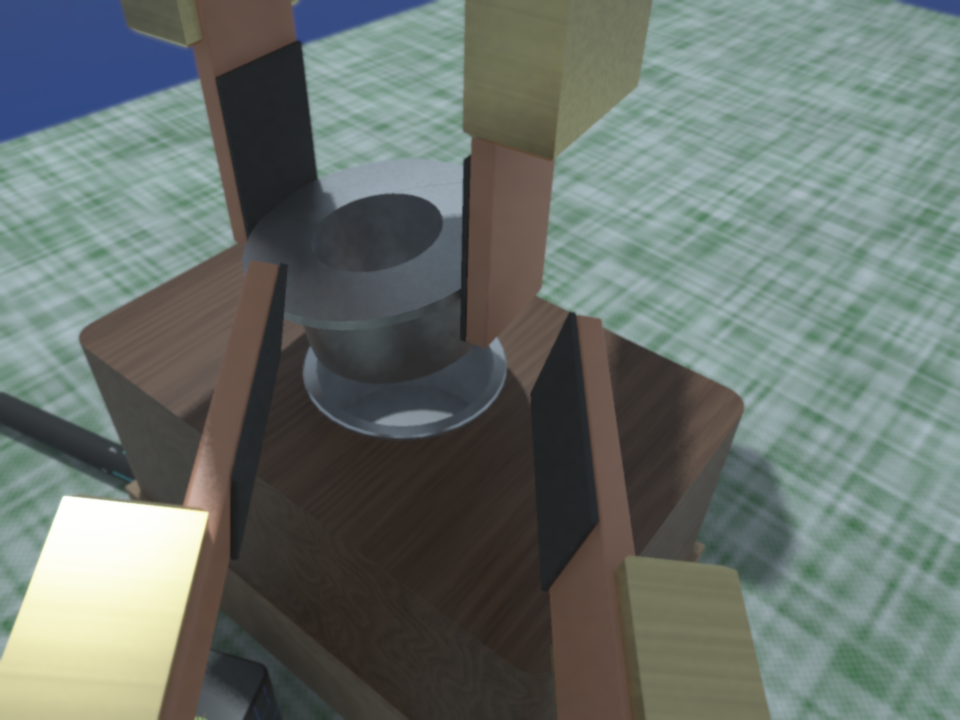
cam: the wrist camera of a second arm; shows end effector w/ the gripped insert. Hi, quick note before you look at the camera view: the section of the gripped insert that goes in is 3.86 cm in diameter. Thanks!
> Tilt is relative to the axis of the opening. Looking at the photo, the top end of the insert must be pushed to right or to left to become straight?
right

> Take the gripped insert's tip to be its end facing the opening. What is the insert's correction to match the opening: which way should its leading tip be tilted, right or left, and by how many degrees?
Left, 9 degrees

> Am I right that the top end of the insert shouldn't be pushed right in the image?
No

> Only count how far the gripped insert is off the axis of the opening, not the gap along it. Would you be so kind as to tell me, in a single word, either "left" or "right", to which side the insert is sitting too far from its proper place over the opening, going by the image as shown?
left

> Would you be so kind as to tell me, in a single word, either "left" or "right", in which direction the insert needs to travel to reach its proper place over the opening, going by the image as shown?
right
